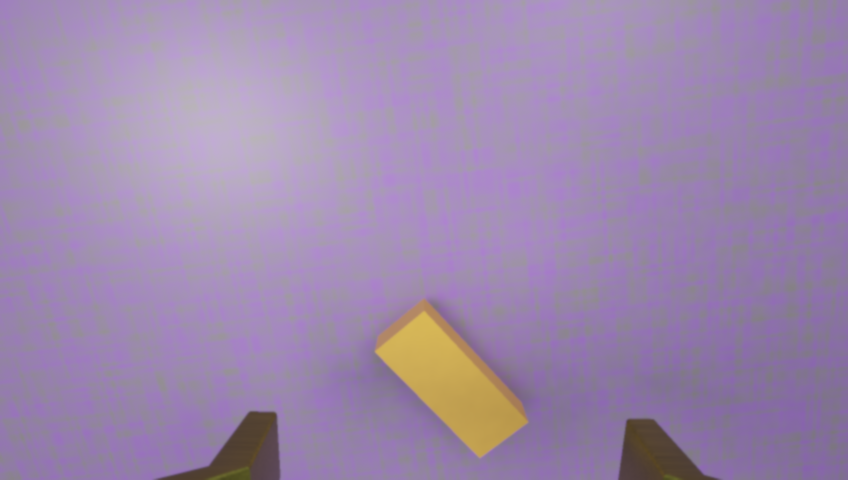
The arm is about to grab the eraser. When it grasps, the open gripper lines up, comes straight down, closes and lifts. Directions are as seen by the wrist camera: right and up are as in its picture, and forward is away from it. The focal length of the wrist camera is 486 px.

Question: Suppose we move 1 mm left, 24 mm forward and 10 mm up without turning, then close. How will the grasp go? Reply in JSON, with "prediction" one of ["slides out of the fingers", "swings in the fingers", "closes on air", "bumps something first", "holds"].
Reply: {"prediction": "closes on air"}

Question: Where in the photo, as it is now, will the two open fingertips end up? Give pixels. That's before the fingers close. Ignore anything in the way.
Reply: [297, 387] and [590, 393]

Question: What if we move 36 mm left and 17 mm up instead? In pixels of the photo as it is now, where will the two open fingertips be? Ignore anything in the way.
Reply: [155, 388] and [498, 395]
